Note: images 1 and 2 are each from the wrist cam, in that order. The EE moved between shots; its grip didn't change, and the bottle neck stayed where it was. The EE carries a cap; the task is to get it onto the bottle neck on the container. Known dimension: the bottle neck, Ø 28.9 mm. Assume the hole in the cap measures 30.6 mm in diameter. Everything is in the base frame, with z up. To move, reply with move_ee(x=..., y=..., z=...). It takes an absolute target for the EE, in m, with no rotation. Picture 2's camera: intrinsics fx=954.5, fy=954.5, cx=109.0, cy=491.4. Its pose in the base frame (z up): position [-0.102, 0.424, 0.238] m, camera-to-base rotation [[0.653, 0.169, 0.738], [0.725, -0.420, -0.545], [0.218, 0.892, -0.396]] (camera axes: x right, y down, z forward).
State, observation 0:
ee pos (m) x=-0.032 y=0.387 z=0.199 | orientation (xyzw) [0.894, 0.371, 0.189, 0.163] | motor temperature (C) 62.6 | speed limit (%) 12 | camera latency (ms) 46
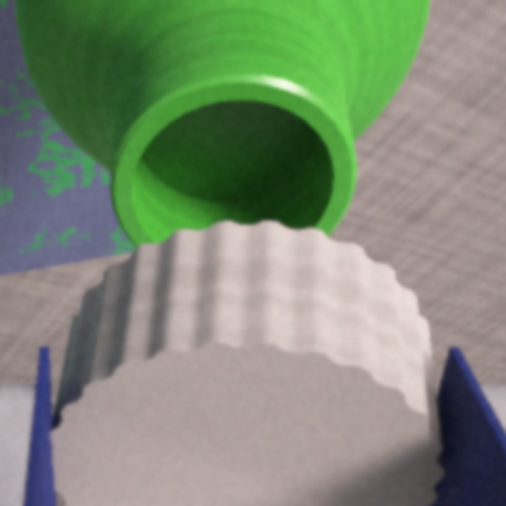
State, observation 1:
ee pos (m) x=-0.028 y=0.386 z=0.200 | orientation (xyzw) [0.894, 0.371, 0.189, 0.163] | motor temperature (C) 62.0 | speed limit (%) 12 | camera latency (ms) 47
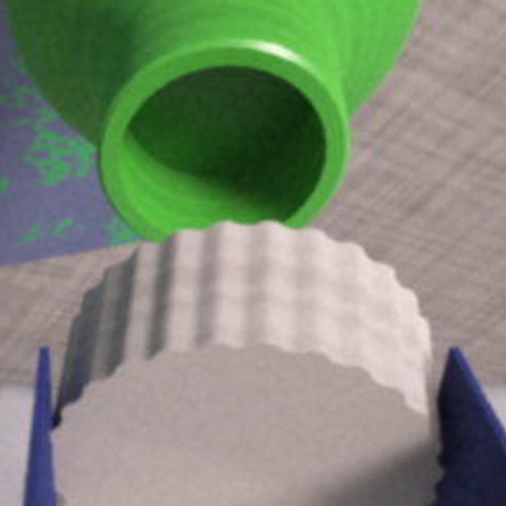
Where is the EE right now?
x=-0.028 y=0.386 z=0.200

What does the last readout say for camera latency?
47 ms

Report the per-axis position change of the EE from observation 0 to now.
x=0.004 y=-0.001 z=0.001
